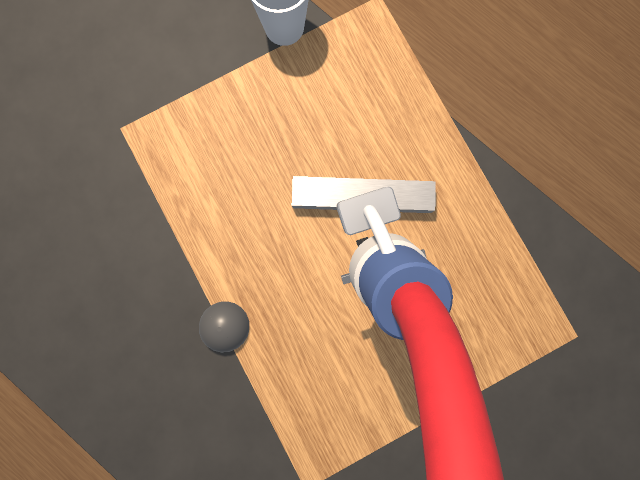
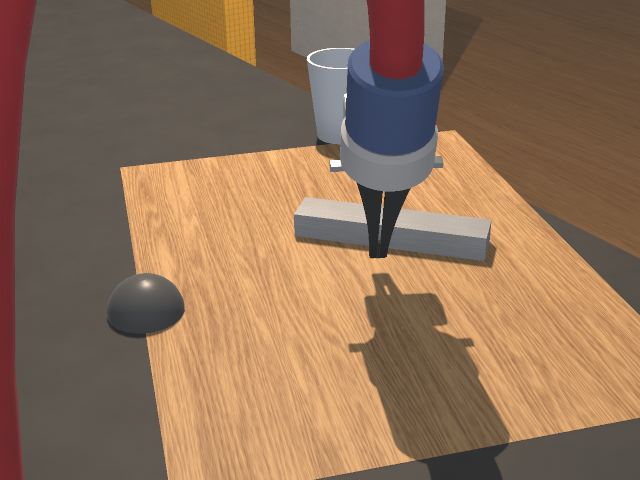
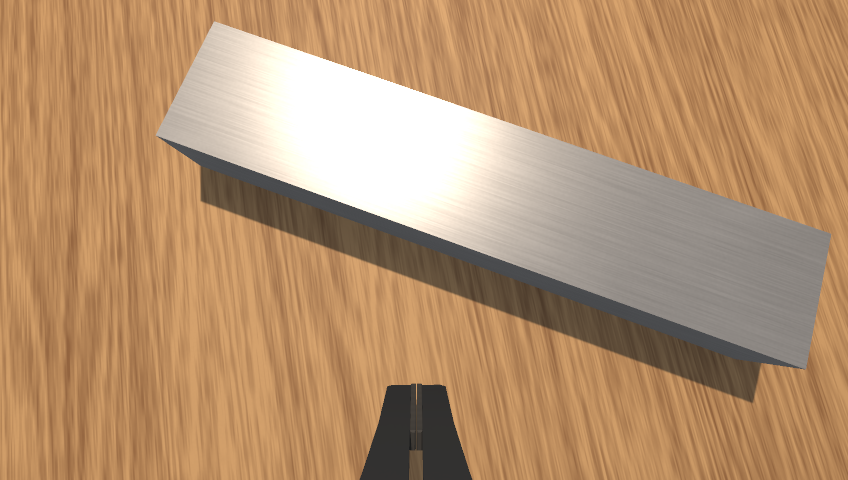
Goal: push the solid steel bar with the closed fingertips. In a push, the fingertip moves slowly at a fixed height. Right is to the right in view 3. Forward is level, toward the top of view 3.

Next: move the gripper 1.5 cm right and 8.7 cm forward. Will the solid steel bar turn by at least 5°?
Yes.

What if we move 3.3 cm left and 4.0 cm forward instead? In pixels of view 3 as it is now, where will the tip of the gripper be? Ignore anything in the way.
(308, 253)

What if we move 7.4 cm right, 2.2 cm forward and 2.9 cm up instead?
(740, 316)

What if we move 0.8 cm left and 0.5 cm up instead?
(387, 395)
